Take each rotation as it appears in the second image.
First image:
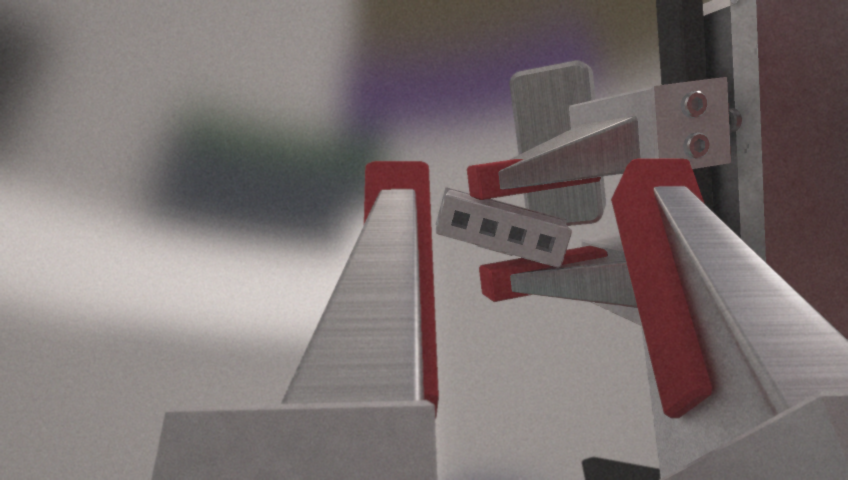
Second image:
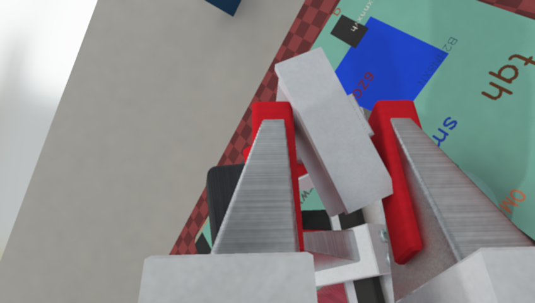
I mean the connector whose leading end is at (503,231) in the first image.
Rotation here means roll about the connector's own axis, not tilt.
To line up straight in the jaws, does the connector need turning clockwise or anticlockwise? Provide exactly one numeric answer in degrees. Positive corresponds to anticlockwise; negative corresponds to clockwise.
-23

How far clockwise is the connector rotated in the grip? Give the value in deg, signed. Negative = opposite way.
-23
